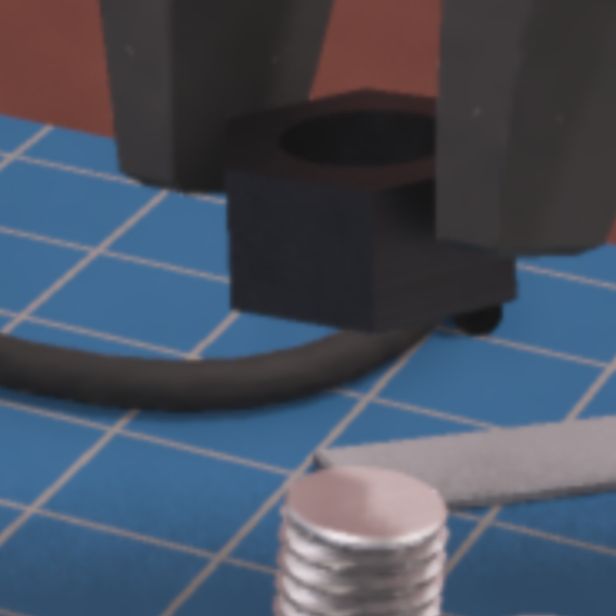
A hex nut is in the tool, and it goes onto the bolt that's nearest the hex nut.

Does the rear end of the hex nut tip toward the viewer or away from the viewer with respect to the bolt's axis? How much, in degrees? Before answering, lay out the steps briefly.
If it were straight, the hex nut would be seen about 66° from end-on
It's seen about 69° from end-on
Its rear end leans 69 - 66 = 3° away from the viewer, so its leading end points toward the viewer
=> 3° away

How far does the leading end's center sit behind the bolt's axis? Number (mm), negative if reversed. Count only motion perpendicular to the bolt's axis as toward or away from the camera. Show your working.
Leading end at [371, 278], bolt at [365, 501]
Gap along the axis ≈ 23.0 mm
Pushed straight on, it lands at [352, 499]
Its miss has a component of 1.0 px away from the viewer
Scale that way ≈ 4.87 px/mm
Offset = 1.0 / 4.87 = 0.2 mm
=> +0.2
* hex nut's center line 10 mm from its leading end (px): [368, 175]
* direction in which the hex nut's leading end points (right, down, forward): [0.08, 0.92, 0.38]
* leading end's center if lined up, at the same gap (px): [385, 280]
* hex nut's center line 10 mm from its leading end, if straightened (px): [380, 178]
